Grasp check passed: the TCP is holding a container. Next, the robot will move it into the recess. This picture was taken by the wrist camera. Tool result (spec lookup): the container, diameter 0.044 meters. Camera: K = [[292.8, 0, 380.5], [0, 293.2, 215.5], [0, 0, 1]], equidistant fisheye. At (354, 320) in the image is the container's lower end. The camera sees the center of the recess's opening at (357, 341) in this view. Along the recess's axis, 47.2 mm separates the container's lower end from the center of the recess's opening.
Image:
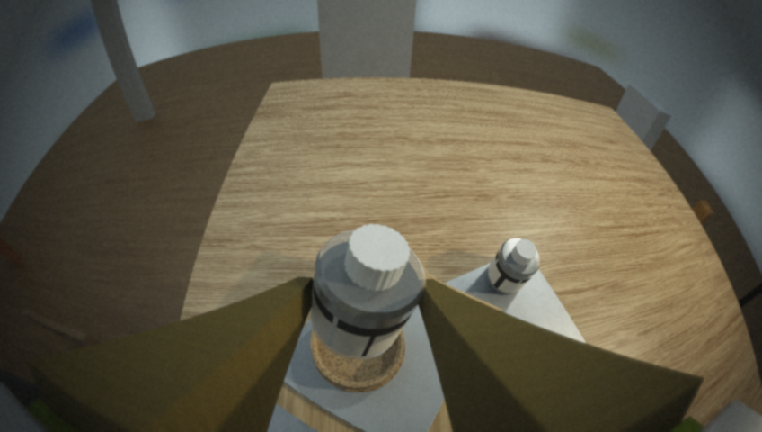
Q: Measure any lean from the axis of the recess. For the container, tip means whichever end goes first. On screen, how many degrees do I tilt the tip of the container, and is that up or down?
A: 10°, up
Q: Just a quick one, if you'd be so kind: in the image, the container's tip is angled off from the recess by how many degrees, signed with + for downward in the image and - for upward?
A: +10°
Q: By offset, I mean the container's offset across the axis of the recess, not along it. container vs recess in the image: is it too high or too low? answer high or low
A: low
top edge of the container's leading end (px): (355, 287)
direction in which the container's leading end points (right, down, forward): [-0.23, 0.74, 0.64]
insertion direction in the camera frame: [-0.03, 0.63, 0.78]
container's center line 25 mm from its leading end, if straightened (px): (352, 301)
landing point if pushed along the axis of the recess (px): (358, 343)
